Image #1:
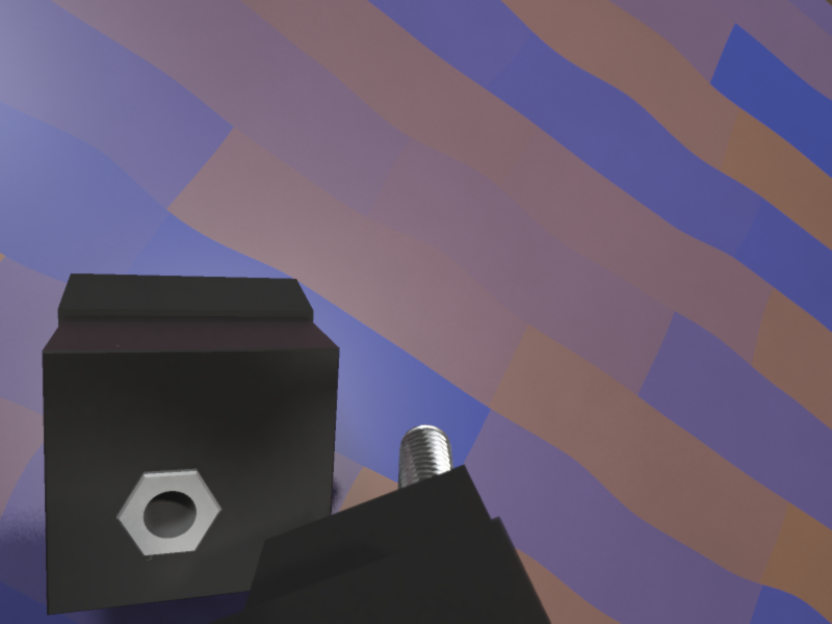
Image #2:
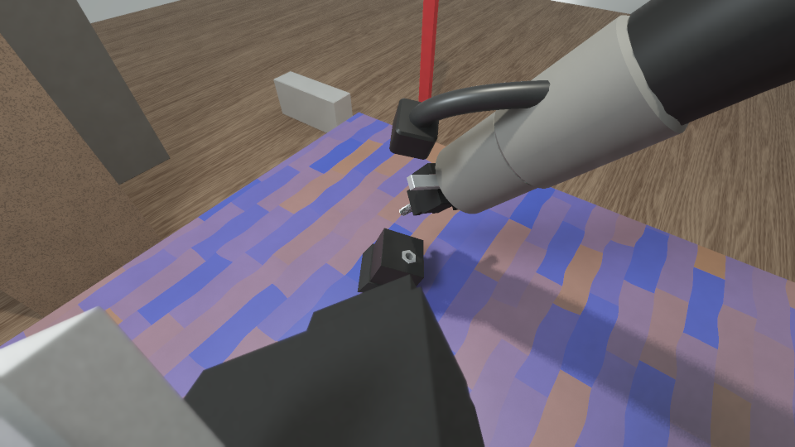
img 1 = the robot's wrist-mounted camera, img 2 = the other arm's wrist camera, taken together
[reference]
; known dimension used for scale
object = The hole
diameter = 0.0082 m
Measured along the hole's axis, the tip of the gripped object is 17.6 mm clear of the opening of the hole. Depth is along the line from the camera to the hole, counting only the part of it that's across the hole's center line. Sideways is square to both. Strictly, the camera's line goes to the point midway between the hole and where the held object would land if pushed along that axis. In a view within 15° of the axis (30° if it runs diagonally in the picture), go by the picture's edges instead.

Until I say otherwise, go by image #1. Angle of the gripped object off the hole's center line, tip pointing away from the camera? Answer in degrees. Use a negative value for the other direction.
-3

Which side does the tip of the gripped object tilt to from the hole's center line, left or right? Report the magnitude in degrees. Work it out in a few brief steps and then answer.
Tip at x=425, y=446
10 mm back along its center line: x=426, y=483
If it were straight, that would be at x=449, y=470
The difference has a component of 25.5 px left
At about 7.05 px/mm, that's 25.5 / 7.05 = 3.6 mm
Its rear end leans asin(3.6 / 10) = 21° that way, so its tip points right
=> right, 21°
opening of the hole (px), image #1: x=170, y=514
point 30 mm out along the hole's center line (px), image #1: x=173, y=620
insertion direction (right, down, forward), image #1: [-0.33, -0.18, 0.93]
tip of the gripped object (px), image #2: x=402, y=212
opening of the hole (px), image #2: x=409, y=256
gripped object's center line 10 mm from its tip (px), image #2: x=408, y=208
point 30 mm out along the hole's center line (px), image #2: x=423, y=238
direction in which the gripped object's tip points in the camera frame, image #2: [-0.53, 0.28, 0.80]
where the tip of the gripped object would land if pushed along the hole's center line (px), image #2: x=395, y=223
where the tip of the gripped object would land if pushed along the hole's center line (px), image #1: x=391, y=411
